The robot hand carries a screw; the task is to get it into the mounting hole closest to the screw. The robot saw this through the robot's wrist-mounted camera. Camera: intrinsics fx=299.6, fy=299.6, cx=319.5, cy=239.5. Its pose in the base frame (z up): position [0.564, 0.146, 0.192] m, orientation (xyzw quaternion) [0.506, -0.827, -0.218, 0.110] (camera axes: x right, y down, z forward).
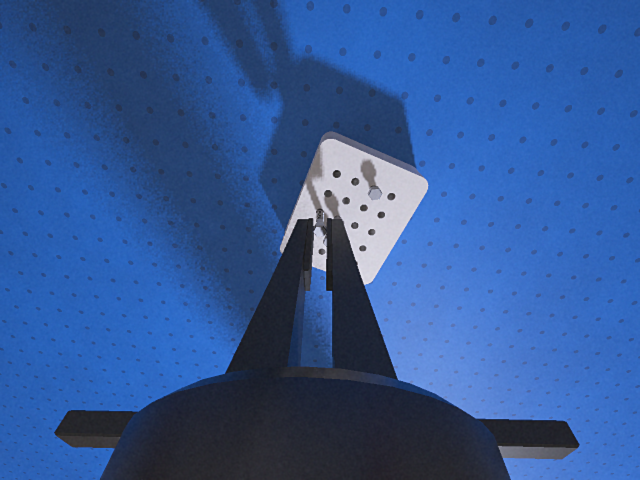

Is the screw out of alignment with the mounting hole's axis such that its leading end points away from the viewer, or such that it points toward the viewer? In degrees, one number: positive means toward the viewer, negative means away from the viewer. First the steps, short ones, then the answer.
If it were straight, the screw would be seen about 23° from end-on
It's seen about 28° from end-on
Its tail end leans 28 - 23 = 5° away from the viewer, so its leading end points toward the viewer
Answer: +5
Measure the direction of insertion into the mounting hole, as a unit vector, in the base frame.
[0.00, 0.00, -1.00]
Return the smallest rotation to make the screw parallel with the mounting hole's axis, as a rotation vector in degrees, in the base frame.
[1, 5, 0]
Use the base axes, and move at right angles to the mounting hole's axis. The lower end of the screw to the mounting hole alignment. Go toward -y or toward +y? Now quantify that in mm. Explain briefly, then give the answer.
Move to the right ≈ -0.1 mm, along [-0.54, -0.84, 0.00]
Move away from the viewer ≈ 0.0 mm, along [-0.84, 0.54, 0.00]
y: -0.1 × -0.84 + 0.0 × 0.54 = 0.1 mm
Answer: +y, 0.1 mm
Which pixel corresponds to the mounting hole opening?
[320, 212]
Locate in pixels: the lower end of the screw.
[320, 213]
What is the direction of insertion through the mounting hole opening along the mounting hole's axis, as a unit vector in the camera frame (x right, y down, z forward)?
[0.04, -0.47, 0.88]
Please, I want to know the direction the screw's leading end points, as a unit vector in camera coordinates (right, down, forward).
[0.00, -0.55, 0.84]
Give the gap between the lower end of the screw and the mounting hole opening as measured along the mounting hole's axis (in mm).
1.3 mm
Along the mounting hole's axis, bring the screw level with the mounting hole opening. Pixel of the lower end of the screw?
[320, 212]
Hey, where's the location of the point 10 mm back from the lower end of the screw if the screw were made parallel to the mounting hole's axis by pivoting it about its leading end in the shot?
[319, 220]
